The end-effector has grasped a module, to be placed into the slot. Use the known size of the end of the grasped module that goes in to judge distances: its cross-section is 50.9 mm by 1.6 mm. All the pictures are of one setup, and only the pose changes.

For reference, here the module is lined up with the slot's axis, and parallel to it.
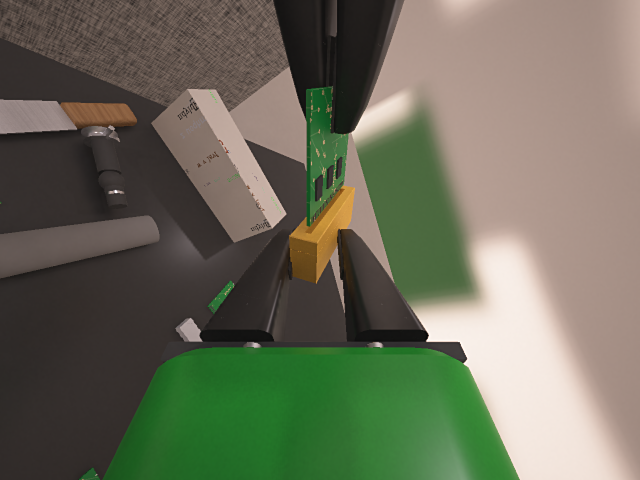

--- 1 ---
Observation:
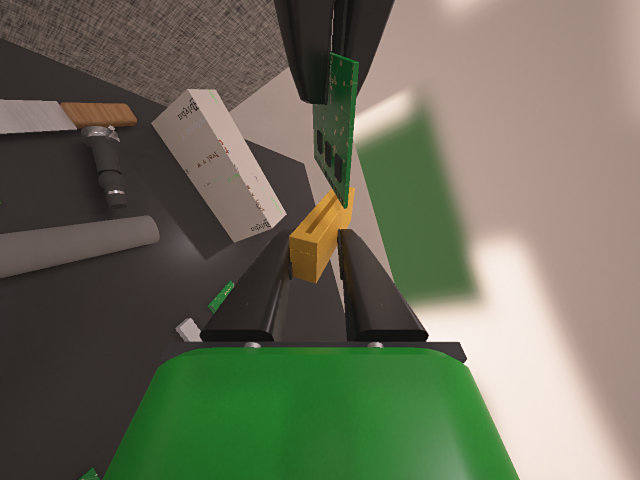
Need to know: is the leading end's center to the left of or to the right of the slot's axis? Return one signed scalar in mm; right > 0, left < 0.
-1
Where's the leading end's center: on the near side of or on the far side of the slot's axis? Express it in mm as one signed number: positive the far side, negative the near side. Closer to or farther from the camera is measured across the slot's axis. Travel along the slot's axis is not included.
+3
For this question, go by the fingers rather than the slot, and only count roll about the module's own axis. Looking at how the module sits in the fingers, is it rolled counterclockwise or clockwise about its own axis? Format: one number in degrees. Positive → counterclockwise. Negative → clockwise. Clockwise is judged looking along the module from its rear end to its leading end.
-10
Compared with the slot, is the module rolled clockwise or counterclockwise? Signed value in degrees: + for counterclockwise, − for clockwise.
+37

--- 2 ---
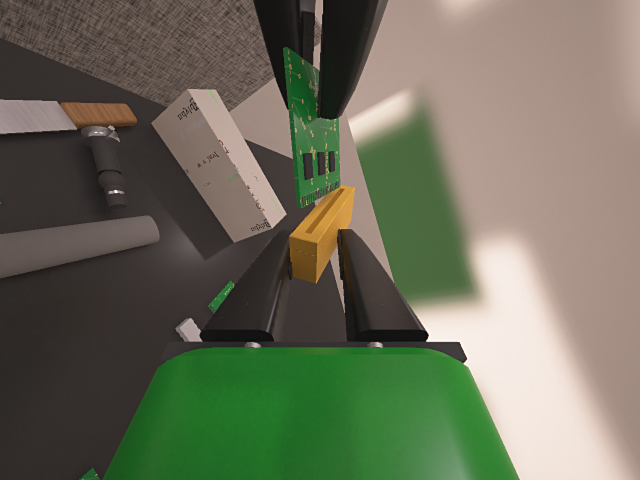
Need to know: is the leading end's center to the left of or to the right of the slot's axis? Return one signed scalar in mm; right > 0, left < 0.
-3
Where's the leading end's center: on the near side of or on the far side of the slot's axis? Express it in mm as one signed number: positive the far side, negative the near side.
-7
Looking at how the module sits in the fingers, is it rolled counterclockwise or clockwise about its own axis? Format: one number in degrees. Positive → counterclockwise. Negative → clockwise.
-2
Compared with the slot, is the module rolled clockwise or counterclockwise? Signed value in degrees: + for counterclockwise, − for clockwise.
0

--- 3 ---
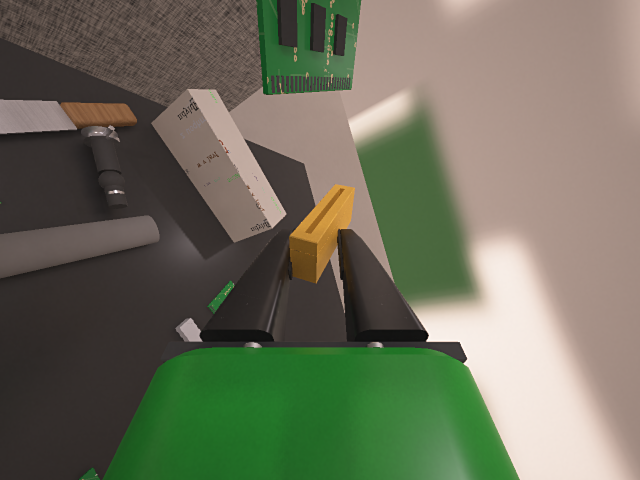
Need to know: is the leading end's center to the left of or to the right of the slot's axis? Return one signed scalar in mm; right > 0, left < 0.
-6
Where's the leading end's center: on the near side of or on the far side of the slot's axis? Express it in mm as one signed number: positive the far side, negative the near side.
-19
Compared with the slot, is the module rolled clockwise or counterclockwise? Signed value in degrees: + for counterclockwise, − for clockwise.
-9

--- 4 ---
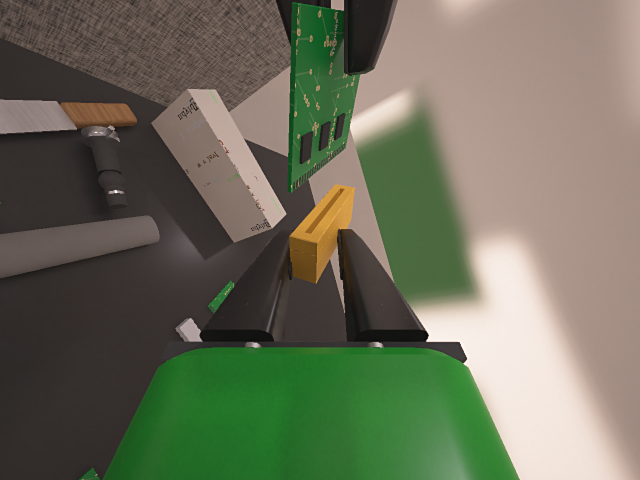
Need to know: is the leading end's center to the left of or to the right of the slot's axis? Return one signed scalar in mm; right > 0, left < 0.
-4
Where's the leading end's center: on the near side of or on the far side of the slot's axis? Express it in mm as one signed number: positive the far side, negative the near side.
-6
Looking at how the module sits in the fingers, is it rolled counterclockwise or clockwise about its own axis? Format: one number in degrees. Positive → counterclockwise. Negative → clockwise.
-10
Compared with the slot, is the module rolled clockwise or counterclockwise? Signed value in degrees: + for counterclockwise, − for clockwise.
-6
